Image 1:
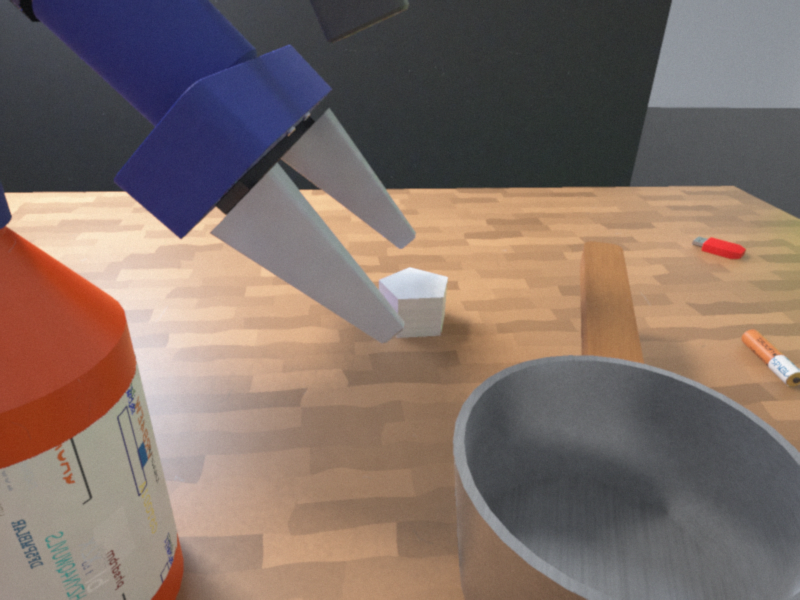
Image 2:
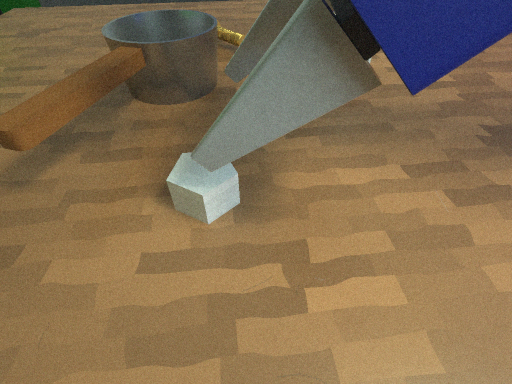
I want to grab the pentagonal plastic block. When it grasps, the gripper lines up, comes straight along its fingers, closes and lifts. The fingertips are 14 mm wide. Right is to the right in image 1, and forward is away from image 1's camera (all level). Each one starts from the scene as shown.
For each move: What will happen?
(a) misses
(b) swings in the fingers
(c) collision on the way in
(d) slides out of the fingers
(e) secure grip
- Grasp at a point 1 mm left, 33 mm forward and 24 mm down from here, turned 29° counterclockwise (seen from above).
e
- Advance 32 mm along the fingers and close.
c
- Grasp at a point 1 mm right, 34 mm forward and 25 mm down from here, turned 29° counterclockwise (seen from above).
e
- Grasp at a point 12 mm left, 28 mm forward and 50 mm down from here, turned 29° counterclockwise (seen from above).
c
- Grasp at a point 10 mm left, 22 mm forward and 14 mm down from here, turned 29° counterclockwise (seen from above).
a
